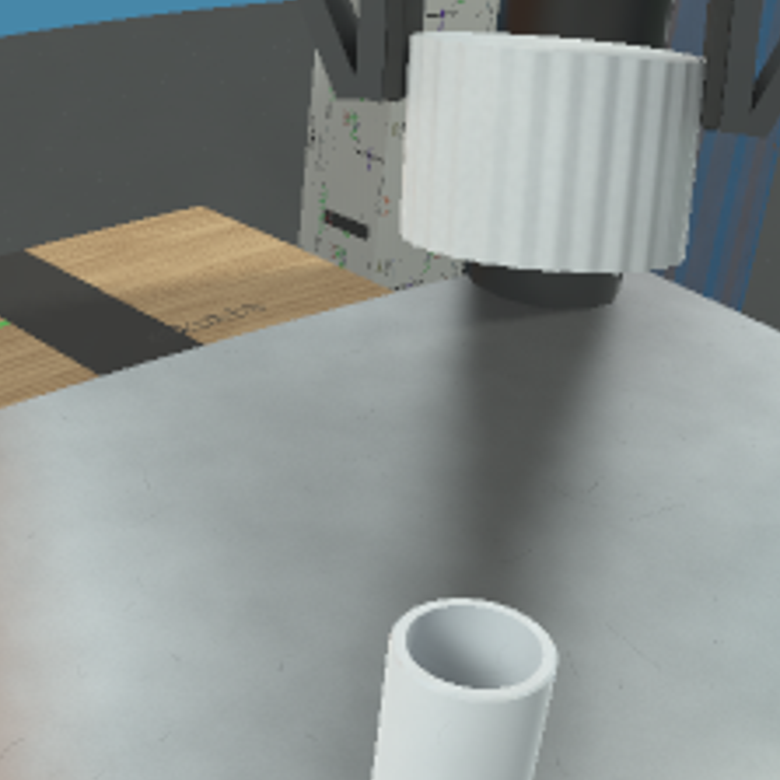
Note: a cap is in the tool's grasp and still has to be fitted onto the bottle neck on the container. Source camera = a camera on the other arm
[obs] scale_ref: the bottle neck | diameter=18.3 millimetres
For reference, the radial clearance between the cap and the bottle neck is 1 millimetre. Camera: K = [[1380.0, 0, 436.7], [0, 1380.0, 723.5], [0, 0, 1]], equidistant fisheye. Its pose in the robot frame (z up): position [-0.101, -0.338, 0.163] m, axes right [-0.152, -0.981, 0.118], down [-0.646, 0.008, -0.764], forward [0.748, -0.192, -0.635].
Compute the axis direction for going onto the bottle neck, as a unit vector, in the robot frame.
[0.00, 0.00, -1.00]

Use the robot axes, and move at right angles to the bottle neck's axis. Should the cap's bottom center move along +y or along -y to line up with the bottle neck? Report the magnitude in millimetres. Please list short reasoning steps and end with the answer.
Move right ≈ -0.1 mm, along [-0.27, -0.96, 0.00]
Move to the far side ≈ 2.1 mm, along [0.96, -0.27, 0.00]
y: -0.1 × -0.96 + 2.1 × -0.27 = -0.5 mm
=> -y, 0.5 mm

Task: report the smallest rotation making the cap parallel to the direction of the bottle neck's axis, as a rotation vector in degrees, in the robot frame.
[2, -9, 0]

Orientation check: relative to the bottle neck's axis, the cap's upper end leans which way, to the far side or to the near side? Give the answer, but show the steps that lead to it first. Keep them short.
Bottom at x=542, y=240
10 mm back along its center line: x=551, y=130
If it were straight, that would be at x=560, y=134
The difference has a component of 3.8 px to the far side
At about 2.81 px/mm, that's 3.8 / 2.81 = 1.4 mm
Its upper end leans asin(1.4 / 10) = 8° that way, so its bottom points to the near side
=> Far side

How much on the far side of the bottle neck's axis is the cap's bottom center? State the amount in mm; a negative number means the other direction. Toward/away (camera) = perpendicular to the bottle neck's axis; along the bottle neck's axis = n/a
-2.1

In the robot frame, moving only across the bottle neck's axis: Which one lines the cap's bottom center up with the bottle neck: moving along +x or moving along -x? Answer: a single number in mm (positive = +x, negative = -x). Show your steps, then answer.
Move right ≈ -0.1 mm, along [-0.27, -0.96, 0.00]
Move to the far side ≈ 2.1 mm, along [0.96, -0.27, 0.00]
x: -0.1 × -0.27 + 2.1 × 0.96 = 2.0 mm
=> 2.0

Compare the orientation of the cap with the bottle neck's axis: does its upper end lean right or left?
Left

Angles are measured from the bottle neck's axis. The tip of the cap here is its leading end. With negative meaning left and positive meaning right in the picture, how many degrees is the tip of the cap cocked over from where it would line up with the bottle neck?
4°

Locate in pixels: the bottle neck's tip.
x=474, y=645

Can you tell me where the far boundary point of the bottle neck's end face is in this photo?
x=482, y=598

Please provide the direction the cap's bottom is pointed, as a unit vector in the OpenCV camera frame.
[-0.06, 0.85, 0.52]

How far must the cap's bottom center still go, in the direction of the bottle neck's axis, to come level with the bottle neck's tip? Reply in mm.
46.5 mm

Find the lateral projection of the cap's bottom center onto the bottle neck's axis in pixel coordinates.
x=542, y=233

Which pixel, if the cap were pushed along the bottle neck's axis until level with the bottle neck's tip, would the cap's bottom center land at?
x=473, y=657
